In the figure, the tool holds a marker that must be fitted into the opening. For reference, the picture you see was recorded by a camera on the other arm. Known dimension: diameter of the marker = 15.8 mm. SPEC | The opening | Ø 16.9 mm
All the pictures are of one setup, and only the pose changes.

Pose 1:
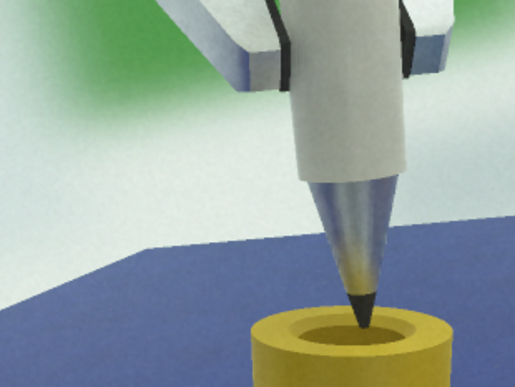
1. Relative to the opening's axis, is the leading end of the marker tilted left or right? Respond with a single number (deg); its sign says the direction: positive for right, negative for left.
5
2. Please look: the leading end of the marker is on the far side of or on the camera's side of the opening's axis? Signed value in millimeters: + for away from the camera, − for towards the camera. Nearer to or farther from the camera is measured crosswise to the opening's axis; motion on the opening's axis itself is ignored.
0
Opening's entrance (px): (351, 328)

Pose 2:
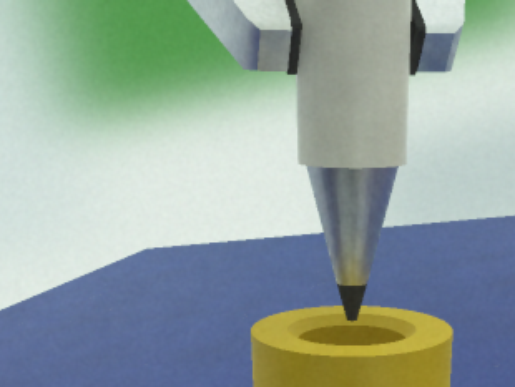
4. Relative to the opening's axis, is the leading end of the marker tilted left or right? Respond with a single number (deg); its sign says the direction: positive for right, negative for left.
0
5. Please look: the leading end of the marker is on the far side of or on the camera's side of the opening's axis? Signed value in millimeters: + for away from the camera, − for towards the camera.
0
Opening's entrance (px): (351, 328)

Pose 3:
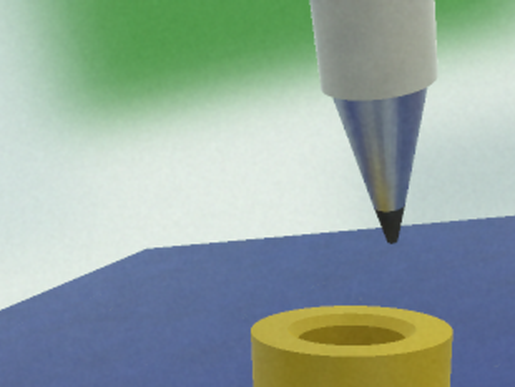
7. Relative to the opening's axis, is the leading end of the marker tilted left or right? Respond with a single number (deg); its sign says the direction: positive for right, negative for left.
6
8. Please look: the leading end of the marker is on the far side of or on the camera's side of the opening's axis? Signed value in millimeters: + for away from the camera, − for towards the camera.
1
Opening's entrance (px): (351, 328)

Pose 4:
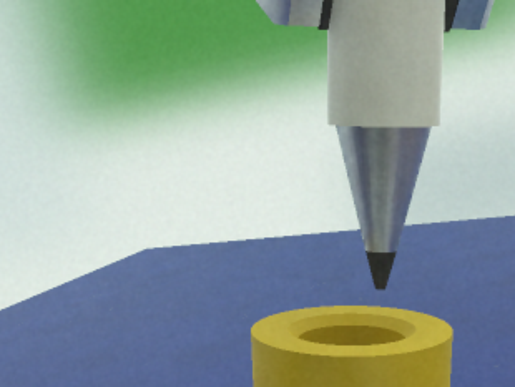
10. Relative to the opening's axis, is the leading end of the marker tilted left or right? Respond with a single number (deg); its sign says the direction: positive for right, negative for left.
0
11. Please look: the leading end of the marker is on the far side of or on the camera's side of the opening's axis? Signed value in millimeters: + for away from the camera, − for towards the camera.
-2
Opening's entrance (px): (351, 328)

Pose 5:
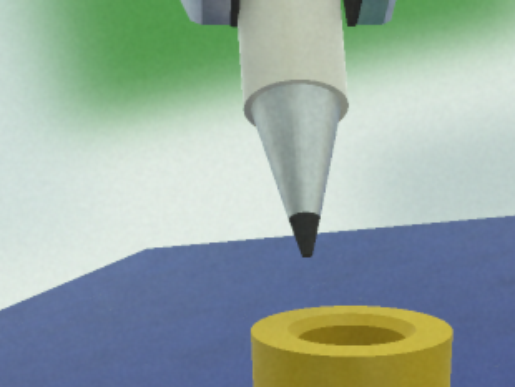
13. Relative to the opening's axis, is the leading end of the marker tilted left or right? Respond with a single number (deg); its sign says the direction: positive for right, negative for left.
4
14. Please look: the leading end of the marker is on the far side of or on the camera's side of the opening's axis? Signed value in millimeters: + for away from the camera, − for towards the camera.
-2
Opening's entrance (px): (351, 328)

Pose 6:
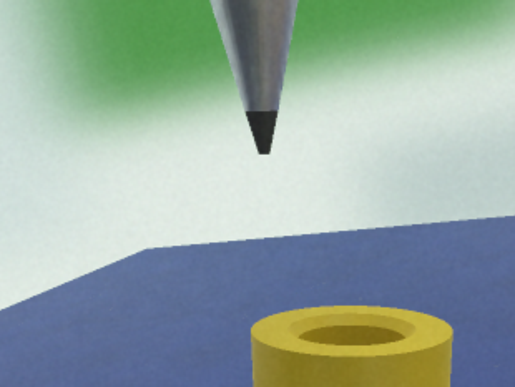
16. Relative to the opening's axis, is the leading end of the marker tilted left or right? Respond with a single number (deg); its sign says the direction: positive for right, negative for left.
2
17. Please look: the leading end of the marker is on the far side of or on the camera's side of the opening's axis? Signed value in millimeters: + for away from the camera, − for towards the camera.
-1
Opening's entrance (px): (351, 328)

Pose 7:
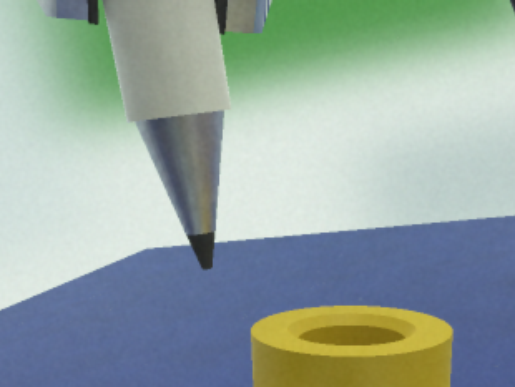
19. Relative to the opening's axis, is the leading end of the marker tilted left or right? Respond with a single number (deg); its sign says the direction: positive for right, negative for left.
7
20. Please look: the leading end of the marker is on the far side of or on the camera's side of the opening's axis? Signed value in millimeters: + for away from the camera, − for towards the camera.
11
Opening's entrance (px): (351, 328)

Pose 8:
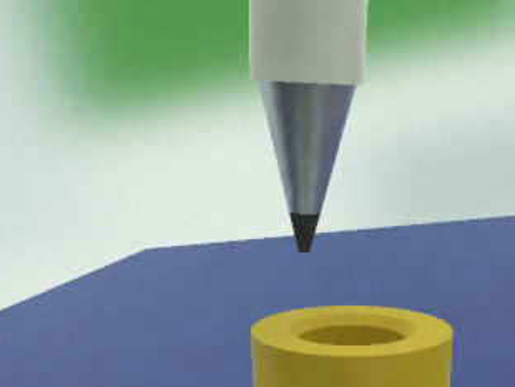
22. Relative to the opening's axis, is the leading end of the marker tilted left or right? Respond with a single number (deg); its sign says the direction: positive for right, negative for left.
-2
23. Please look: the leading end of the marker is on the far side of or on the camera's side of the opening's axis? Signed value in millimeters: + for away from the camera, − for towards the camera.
-1
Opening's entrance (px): (351, 328)
